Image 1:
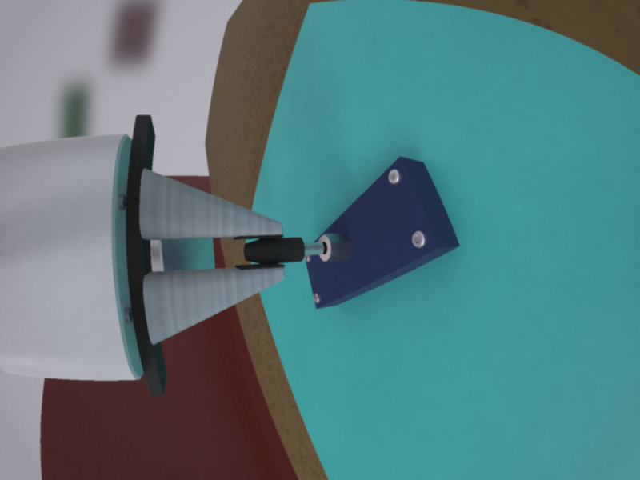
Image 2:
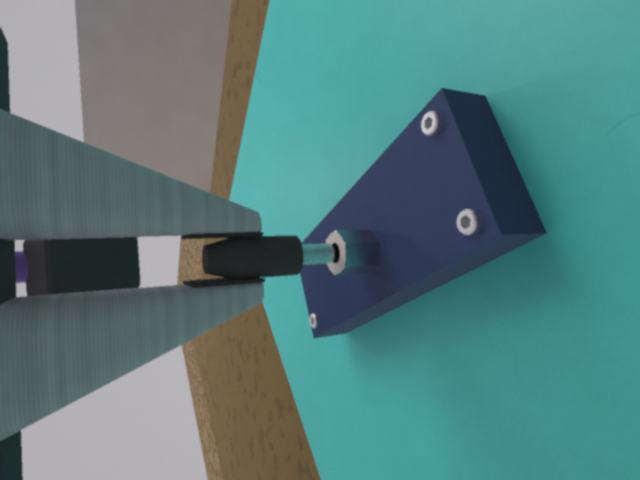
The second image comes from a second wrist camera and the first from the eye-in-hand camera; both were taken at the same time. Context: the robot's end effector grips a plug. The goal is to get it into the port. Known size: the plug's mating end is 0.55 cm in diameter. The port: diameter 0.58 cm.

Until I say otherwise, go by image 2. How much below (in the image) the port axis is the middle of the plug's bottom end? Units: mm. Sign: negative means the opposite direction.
0.0
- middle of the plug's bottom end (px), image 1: (322, 248)
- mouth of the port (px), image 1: (324, 248)
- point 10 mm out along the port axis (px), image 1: (303, 249)
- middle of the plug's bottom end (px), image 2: (331, 253)
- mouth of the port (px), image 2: (335, 253)
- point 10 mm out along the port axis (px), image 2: (302, 254)
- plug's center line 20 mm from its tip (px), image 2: (262, 256)
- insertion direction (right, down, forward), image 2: [0.89, -0.03, 0.45]
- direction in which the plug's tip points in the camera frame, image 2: [0.89, -0.03, 0.46]
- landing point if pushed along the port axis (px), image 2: (335, 253)
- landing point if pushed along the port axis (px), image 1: (324, 248)
